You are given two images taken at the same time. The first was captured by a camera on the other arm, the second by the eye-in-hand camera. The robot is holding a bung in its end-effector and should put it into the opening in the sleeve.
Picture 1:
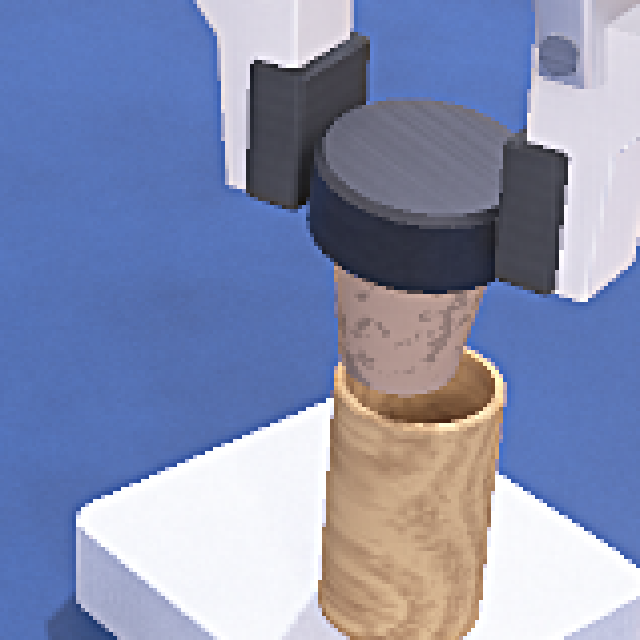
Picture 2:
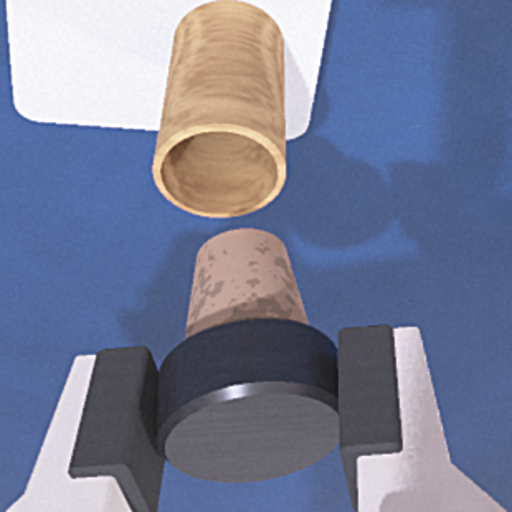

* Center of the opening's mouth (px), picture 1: x=419, y=381
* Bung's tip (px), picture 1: x=398, y=358
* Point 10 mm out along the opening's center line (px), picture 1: x=426, y=311
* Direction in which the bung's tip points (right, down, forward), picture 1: [-0.09, 0.81, 0.59]
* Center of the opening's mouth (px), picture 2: x=219, y=174
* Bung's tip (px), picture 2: x=241, y=257
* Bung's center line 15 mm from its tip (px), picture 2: x=248, y=344
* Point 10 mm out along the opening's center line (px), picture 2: x=216, y=223
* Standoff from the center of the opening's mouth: 9.0 mm
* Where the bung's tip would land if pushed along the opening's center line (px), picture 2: x=243, y=213
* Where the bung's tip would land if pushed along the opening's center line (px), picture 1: x=392, y=421
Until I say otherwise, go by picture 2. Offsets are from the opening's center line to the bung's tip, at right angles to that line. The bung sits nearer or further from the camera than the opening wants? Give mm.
Further, 8.9 mm.
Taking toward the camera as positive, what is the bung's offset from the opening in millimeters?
-8.9 mm
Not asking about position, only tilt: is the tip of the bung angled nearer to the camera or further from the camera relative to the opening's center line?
Nearer
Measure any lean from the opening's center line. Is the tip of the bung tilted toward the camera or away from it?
toward
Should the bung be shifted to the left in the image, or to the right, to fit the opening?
It should be shifted to the left.
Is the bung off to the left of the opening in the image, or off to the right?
It's off to the right.
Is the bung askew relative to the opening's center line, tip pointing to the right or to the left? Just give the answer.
Left
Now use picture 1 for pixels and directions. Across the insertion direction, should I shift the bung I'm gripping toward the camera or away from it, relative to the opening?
I should shift it away from the camera.
